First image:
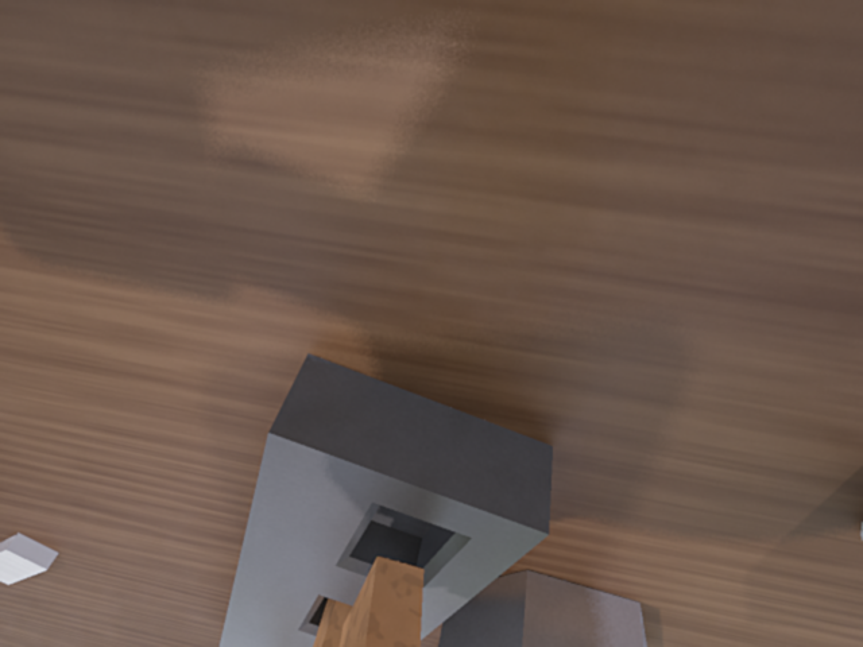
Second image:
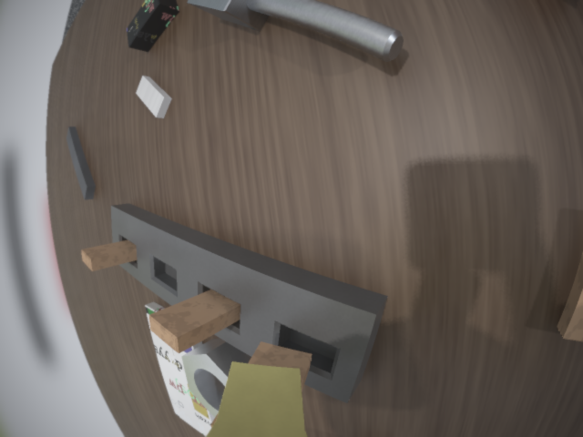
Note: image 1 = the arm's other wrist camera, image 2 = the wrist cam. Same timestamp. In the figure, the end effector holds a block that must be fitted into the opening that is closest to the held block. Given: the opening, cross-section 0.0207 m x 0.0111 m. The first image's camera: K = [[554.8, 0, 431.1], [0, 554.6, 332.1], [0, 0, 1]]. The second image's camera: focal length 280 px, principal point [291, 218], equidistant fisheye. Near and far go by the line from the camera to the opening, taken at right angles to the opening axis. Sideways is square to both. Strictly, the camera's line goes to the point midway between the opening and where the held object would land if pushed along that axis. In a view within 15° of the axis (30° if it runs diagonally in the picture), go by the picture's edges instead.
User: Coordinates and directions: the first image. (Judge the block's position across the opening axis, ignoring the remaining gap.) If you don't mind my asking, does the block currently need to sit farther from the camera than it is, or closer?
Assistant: closer

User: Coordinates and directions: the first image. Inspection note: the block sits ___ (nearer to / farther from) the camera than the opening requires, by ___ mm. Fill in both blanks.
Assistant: Farther from, 3 mm

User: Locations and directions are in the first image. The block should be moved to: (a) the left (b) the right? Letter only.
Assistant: b

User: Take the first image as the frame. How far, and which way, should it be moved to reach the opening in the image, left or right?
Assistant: 1 mm right

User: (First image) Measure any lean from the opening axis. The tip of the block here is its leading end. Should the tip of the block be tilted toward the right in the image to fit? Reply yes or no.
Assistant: yes

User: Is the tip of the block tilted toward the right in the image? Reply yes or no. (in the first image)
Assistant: no

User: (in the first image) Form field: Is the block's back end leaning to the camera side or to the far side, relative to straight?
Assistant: The back end leans 16° to the camera side.

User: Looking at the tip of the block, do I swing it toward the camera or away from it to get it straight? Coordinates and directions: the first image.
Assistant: Toward
